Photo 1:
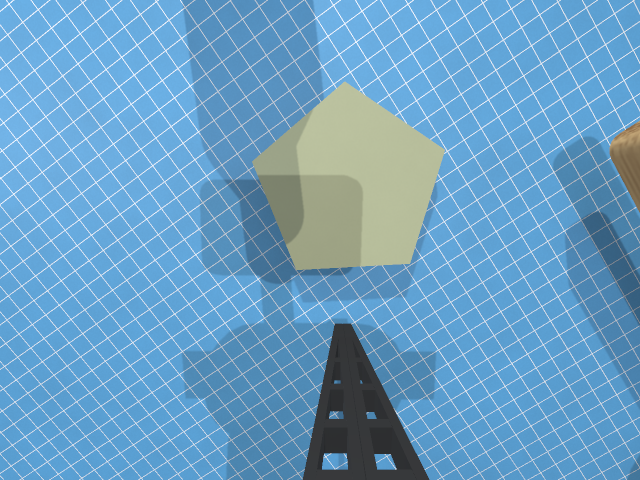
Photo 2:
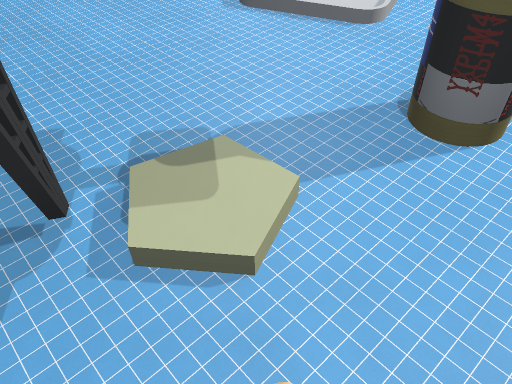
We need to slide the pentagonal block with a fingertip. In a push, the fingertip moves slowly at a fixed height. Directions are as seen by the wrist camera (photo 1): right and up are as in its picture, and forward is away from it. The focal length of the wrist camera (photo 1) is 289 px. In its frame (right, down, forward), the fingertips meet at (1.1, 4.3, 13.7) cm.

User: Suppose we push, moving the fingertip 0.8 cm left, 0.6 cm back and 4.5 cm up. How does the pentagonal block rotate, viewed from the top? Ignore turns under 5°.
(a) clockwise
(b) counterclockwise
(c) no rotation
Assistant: a
